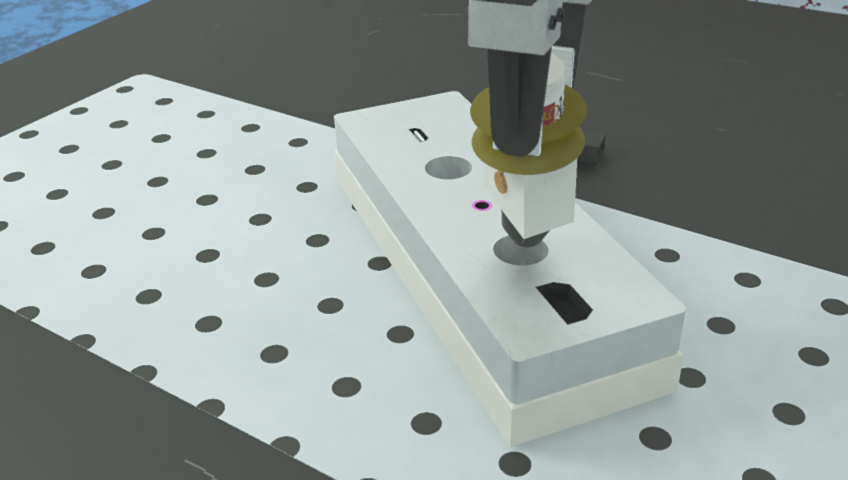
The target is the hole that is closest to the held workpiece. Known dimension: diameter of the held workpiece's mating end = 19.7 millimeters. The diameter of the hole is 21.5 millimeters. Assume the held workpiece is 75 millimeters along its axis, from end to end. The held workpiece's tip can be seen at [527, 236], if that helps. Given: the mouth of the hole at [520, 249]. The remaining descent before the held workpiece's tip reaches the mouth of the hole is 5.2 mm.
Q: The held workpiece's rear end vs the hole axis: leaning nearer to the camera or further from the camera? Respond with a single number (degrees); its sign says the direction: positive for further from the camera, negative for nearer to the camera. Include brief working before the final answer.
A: Tip at [527, 236]
30 mm back along its center line: [527, 175]
If it were straight, that would be at [530, 169]
The difference has a component of 6.1 px nearer to the camera
At about 1.36 px/mm, that's 6.1 / 1.36 = 4.5 mm
Its rear end leans asin(4.5 / 30) = 9° that way, so its tip points further from the camera
=> -9
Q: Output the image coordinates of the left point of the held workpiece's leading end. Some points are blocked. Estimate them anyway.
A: [512, 236]
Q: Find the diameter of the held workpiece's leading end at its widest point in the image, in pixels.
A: 31 px
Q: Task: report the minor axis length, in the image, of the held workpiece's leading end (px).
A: 20 px
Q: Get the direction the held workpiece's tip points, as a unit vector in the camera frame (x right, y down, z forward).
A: [0.07, 0.74, 0.67]
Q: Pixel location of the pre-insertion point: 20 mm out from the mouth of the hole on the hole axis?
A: [522, 205]
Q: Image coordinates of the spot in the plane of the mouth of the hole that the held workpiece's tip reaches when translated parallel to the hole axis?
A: [526, 248]
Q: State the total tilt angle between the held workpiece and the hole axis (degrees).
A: 9°
